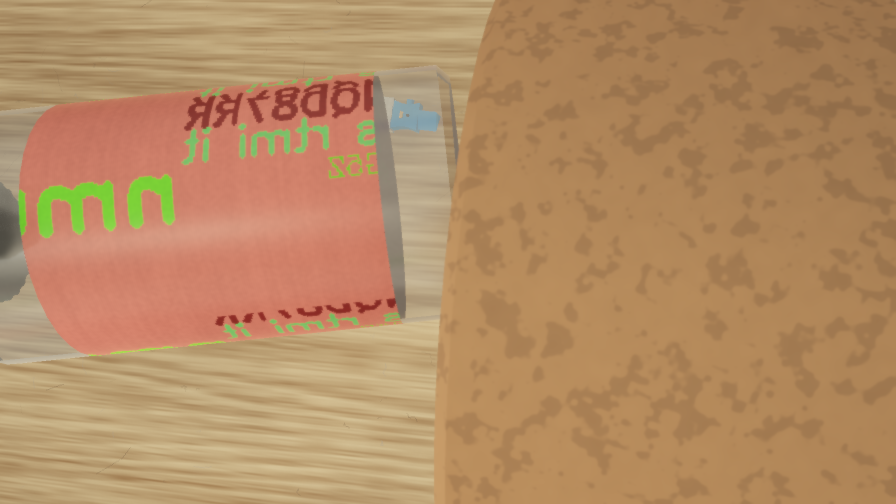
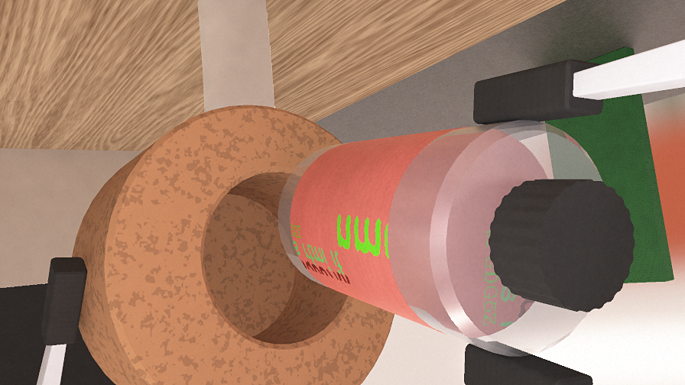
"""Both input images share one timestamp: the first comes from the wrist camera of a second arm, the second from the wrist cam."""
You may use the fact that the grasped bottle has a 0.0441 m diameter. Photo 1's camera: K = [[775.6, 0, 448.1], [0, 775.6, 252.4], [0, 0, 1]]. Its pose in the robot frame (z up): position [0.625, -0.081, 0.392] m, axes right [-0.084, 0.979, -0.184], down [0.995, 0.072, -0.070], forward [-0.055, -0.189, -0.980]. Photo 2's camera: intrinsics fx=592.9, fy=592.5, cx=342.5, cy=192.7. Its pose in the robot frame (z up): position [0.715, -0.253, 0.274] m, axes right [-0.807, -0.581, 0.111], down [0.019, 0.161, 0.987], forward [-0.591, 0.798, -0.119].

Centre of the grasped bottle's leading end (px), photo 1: [460, 191]
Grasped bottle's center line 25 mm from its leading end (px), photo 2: [383, 220]
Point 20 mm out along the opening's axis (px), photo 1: [389, 268]
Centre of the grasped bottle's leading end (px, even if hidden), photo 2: [343, 215]
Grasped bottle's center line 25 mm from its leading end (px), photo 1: [319, 206]
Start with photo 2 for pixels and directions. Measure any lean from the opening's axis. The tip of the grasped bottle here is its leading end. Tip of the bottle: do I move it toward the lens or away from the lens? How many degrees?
Toward the lens, 12°
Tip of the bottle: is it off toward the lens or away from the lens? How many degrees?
Away from the lens, 12°
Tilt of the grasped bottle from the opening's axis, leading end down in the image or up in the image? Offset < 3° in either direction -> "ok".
Up
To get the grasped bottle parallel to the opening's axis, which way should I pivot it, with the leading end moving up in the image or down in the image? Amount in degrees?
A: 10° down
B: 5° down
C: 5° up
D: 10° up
A
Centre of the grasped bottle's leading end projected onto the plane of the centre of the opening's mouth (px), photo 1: [524, 194]
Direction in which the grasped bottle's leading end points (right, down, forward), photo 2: [-0.43, -0.02, 0.90]
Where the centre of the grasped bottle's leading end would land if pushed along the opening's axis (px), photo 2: [323, 220]
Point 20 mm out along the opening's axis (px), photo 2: [323, 248]
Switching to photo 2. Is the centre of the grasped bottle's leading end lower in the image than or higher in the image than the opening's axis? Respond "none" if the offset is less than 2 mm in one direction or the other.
Higher
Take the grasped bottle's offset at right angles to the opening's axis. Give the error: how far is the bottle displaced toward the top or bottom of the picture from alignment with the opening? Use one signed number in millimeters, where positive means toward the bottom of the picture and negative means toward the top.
-8.1 mm
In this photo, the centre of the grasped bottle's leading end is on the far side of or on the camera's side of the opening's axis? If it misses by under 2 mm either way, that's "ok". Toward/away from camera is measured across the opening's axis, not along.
Far side
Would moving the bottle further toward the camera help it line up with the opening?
Yes
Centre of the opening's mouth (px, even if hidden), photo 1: [509, 277]
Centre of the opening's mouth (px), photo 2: [287, 255]
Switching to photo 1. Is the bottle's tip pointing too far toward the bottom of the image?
No
